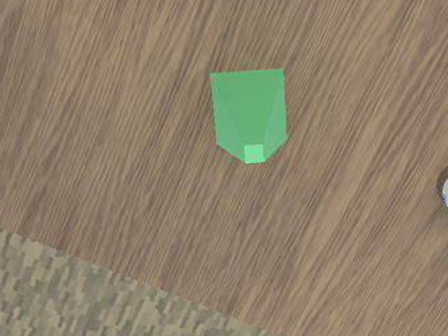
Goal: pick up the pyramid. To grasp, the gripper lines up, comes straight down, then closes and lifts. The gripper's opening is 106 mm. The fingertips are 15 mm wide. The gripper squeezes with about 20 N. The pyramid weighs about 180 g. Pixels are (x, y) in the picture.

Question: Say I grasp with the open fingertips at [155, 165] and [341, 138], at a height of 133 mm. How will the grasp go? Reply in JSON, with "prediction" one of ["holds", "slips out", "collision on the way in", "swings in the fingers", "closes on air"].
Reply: {"prediction": "holds"}
